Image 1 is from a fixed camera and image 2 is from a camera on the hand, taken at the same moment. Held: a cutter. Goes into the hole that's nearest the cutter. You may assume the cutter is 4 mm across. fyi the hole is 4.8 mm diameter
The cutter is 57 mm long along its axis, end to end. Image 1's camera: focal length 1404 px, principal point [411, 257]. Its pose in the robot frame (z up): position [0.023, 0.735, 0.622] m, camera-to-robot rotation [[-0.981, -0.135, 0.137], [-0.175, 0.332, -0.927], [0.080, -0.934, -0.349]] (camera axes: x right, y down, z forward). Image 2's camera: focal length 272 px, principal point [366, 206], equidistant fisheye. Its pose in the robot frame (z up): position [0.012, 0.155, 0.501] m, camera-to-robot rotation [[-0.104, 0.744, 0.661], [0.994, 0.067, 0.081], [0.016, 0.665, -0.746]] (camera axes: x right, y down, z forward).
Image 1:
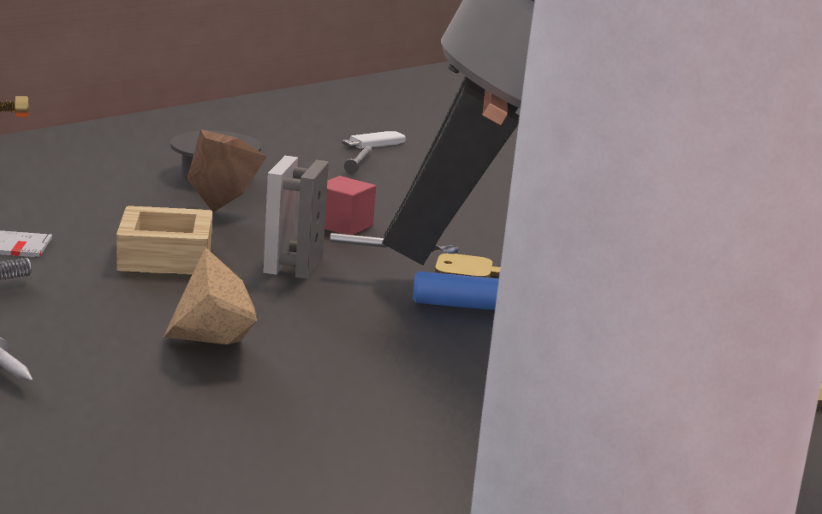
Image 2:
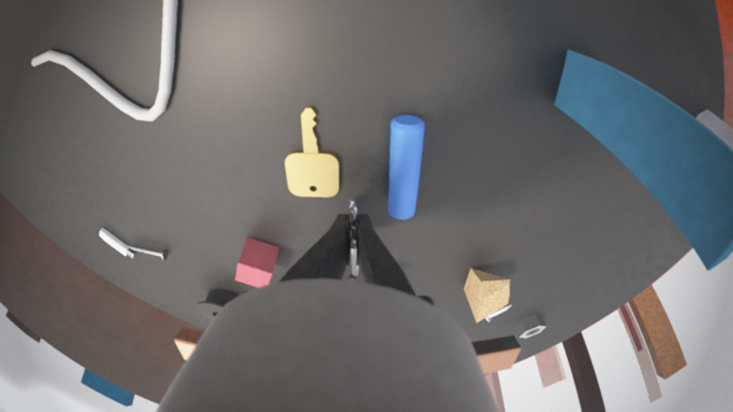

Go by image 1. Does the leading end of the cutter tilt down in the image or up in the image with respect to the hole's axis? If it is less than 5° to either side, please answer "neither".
neither
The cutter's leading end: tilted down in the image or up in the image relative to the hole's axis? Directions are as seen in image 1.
Down
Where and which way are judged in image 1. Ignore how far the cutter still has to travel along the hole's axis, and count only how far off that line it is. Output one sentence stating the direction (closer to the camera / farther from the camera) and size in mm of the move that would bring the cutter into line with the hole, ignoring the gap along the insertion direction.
Move it 2.0 mm farther from the camera.
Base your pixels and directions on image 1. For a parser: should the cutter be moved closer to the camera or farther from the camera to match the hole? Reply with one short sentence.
It should be moved farther from the camera.
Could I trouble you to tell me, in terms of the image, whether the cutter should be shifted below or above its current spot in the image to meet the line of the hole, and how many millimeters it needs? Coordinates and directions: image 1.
Below, 1.2 mm
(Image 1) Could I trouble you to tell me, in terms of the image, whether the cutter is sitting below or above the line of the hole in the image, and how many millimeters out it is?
Above, 1.2 mm
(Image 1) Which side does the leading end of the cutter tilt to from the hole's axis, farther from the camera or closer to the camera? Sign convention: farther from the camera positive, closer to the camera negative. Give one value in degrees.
-5.6
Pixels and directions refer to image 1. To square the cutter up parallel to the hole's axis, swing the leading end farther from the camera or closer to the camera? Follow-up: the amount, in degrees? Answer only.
Farther, 5.6°
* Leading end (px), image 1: [330, 237]
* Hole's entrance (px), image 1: [316, 238]
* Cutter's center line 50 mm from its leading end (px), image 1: [442, 248]
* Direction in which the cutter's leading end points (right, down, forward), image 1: [-0.99, -0.10, 0.04]
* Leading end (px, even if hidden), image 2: [355, 273]
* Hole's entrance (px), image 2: [352, 276]
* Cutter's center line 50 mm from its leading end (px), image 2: [352, 211]
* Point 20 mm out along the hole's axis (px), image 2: [354, 256]
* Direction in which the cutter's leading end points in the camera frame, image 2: [0.00, 0.75, 0.67]
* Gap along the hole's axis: 6.3 mm
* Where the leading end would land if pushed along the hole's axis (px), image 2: [354, 279]
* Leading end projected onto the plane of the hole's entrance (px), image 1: [316, 235]
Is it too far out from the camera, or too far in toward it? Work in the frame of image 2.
Too far in toward the camera, 1.6 mm.
